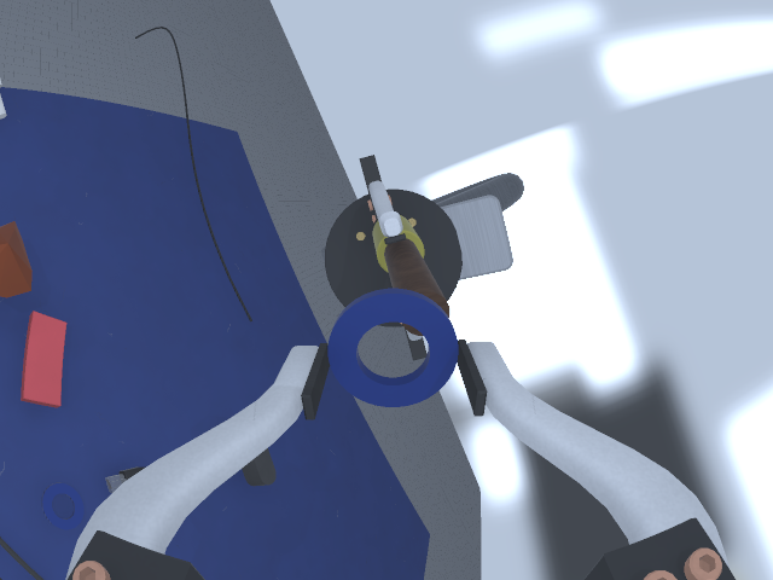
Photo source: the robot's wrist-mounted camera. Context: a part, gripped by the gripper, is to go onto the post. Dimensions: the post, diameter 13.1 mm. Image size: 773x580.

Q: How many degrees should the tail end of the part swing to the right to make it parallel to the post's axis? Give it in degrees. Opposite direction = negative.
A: 4
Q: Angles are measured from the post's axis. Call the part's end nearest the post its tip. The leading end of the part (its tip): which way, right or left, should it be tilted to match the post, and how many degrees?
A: Left, 4°
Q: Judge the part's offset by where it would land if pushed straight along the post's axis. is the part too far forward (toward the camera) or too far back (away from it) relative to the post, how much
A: too far back, 6 mm
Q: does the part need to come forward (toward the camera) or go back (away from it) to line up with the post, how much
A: forward, 6 mm
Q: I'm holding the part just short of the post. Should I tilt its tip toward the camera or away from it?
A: Toward the camera.
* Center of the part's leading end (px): (393, 347)
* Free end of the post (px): (425, 314)
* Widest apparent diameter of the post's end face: 50 px
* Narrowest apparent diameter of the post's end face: 43 px
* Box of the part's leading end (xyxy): [330, 288, 455, 398]
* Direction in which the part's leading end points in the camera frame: [0.01, -0.32, 0.95]
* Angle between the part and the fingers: 0 degrees
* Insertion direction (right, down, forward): [-0.09, -0.41, 0.91]
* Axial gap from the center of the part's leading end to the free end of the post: 2 mm
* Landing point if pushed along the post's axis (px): (392, 343)
